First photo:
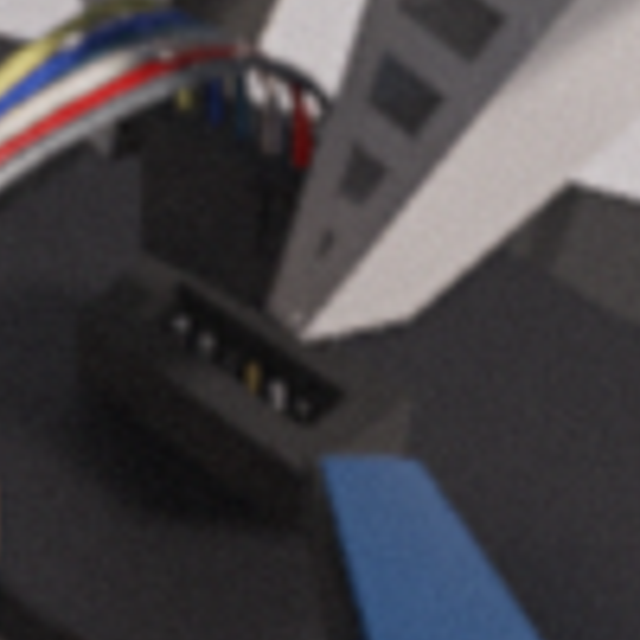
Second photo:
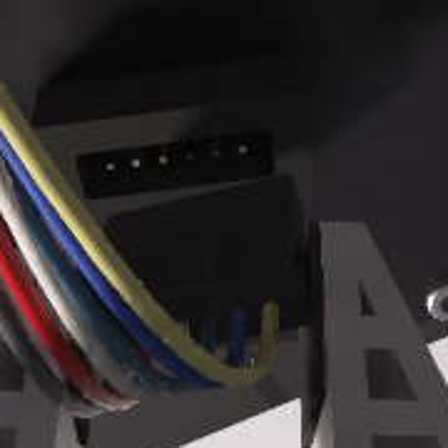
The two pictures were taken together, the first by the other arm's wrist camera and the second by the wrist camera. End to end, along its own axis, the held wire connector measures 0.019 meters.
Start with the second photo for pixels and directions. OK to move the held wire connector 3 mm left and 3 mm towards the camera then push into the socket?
Not yet. Swing the held wire connector's back end 3.9° right and 2.3° away from the camera, pivoting on its leading end. Twist it 9.1° clockwise, as seen from its back end. Then make that move, and push it straight in.
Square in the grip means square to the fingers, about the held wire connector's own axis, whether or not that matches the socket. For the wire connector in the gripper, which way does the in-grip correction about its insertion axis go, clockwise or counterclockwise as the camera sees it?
clockwise
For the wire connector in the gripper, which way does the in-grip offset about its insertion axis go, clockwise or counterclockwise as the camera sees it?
counterclockwise
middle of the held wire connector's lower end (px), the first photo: (247, 282)
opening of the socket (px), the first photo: (240, 351)
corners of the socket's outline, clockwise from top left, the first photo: (133, 310), (178, 277), (352, 394), (307, 431)
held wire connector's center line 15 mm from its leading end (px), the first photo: (256, 171)
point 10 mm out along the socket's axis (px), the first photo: (244, 275)
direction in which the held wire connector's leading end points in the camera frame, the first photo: [0.02, 0.66, 0.75]
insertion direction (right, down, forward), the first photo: [0.03, 0.72, 0.70]
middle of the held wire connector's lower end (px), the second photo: (204, 213)
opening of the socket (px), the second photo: (176, 165)
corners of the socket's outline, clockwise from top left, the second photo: (73, 154), (271, 129), (276, 176), (85, 200)
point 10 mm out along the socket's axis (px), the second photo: (177, 219)
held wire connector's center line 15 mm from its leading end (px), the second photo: (197, 298)
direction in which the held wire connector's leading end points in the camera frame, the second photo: [0.04, -0.63, 0.78]
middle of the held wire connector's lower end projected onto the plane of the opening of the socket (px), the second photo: (203, 188)
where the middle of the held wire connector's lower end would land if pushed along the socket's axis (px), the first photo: (245, 319)
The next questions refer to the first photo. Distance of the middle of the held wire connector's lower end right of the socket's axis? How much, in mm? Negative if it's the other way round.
0
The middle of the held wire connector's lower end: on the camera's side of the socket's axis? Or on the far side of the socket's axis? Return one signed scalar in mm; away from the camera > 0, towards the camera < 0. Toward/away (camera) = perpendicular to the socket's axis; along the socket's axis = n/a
4
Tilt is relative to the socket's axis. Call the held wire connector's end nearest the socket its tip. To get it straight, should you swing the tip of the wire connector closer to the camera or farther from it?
closer
